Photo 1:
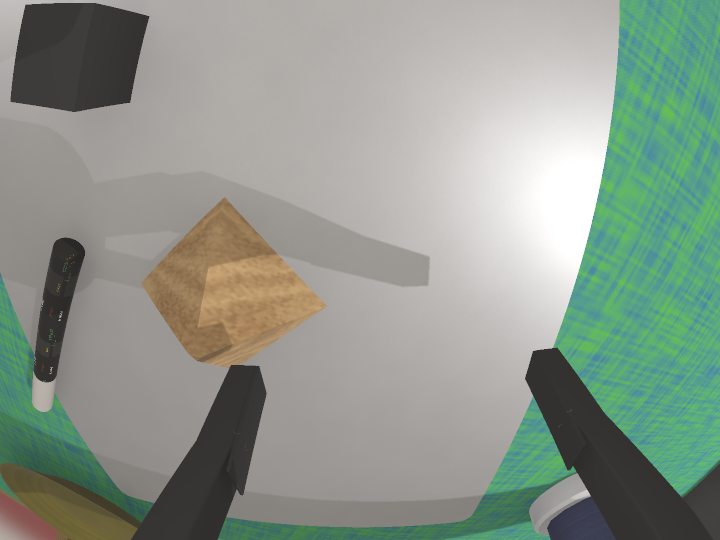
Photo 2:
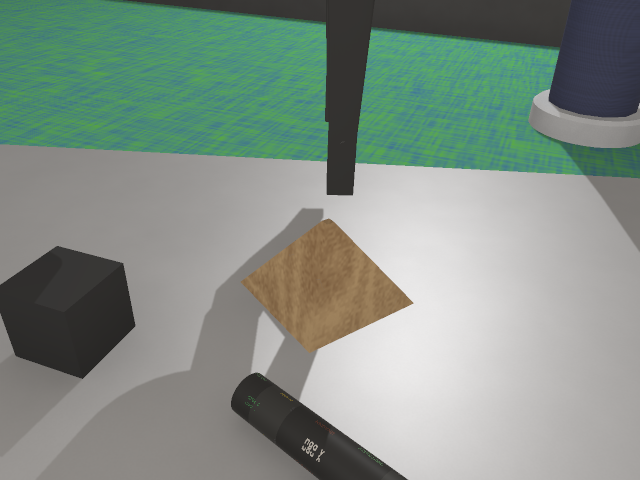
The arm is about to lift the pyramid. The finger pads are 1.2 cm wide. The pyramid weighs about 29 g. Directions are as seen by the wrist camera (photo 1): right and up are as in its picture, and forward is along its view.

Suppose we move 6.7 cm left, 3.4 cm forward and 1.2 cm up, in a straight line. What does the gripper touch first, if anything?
The pyramid
